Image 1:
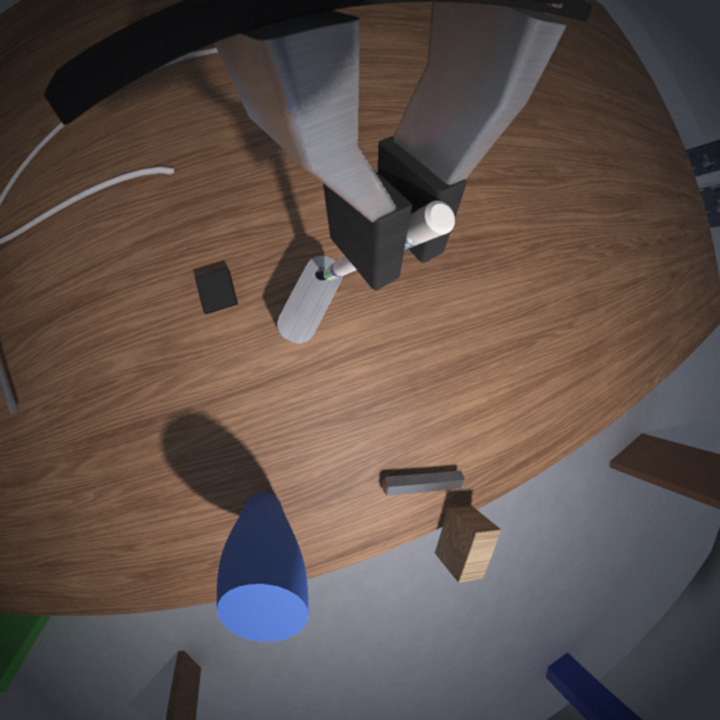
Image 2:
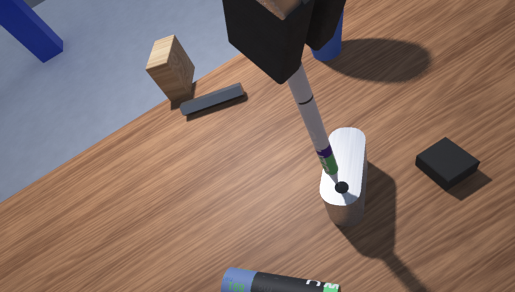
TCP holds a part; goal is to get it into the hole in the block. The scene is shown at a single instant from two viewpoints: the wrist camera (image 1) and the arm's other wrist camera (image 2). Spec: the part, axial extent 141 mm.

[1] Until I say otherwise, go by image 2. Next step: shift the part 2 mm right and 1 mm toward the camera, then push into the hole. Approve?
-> Not yet. Swing the part's top 4 degrees right and 3 degrees toward the camera, pivoting on its leading end. Then make that move, and guide it straight in.
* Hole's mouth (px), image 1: [321, 274]
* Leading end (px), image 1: [324, 276]
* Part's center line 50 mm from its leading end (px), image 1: [344, 265]
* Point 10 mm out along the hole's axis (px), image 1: [324, 271]
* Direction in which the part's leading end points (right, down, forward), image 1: [-0.29, -0.13, 0.95]
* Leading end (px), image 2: [337, 185]
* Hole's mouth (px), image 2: [341, 187]
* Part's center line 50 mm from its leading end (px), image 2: [318, 134]
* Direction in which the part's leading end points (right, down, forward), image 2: [0.39, 0.60, 0.70]
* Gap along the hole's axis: 0 mm
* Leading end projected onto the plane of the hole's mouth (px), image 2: [337, 185]
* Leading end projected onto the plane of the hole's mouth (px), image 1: [324, 276]

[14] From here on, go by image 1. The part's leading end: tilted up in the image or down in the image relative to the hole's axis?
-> Up

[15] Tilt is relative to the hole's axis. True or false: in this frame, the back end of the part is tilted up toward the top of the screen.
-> False
